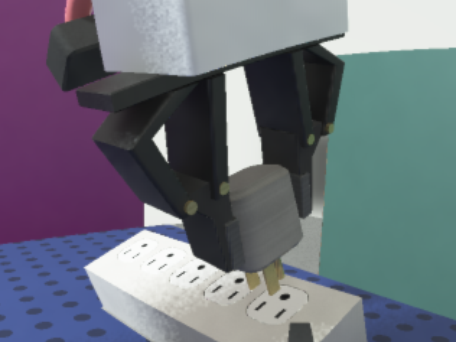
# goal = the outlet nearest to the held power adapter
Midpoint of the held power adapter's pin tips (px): [272, 284]
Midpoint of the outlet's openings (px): [277, 303]
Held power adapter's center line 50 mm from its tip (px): [244, 183]
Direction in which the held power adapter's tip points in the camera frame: [0.21, 0.88, 0.43]
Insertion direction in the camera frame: [0.18, 0.85, 0.49]
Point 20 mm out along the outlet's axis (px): [268, 269]
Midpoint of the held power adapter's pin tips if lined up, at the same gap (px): [271, 284]
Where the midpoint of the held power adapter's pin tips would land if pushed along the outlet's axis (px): [277, 303]
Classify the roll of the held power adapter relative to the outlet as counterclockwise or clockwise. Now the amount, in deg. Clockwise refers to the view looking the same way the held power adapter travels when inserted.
0°
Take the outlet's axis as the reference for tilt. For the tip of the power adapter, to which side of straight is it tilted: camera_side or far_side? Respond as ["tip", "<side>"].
["tip", "camera_side"]
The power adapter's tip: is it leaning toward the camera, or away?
toward
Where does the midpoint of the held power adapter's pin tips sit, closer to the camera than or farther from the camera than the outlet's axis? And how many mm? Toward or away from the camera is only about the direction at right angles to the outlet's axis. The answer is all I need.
Closer, 0.2 mm
